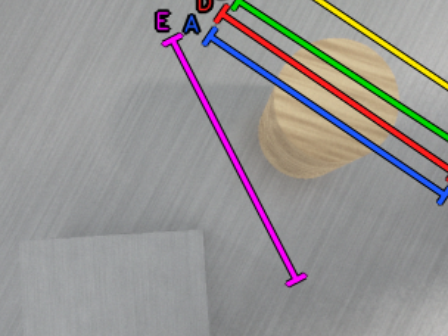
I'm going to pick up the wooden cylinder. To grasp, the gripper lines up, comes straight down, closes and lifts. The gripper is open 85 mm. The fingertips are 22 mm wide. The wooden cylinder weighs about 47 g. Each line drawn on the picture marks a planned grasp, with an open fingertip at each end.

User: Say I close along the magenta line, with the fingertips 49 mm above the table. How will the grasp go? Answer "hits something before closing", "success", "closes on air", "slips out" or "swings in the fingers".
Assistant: closes on air
